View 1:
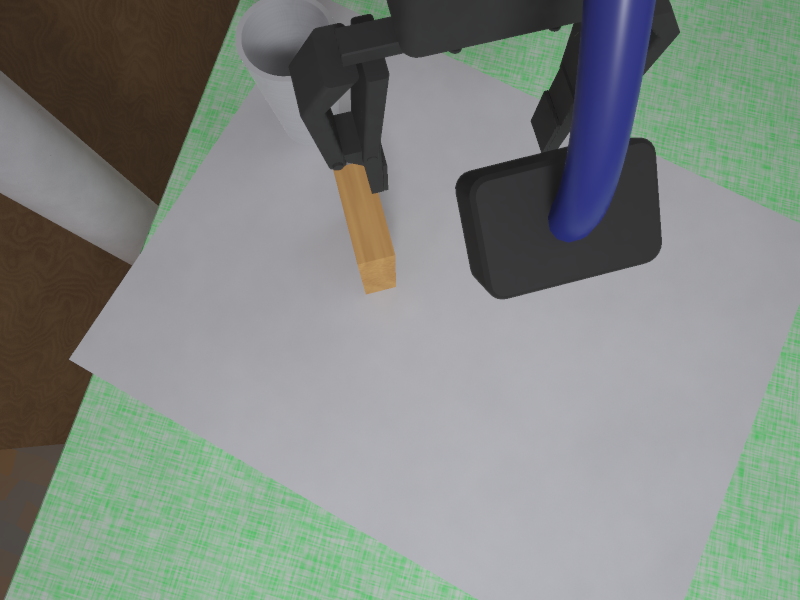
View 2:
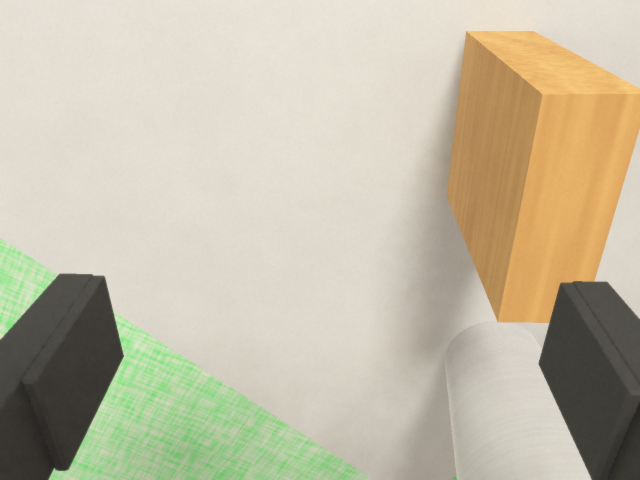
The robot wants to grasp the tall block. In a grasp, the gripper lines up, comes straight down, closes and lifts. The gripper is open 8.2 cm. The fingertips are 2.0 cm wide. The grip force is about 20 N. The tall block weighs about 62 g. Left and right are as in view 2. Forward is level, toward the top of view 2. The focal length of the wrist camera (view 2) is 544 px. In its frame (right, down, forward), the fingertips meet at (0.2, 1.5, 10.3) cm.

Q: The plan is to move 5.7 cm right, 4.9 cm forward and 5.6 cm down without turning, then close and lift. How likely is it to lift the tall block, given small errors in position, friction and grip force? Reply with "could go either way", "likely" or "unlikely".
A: unlikely
